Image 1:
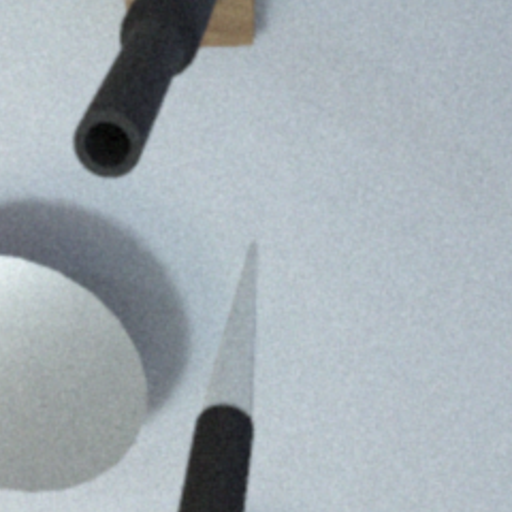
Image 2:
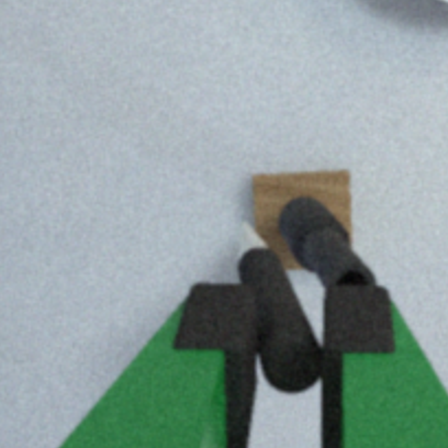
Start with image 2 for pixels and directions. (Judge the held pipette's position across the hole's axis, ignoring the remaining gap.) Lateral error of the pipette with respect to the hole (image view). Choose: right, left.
Left
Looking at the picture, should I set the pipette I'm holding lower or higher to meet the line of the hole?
lower
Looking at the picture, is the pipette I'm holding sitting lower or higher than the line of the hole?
higher
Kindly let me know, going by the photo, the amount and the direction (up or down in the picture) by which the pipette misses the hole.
Up, 14.8 mm
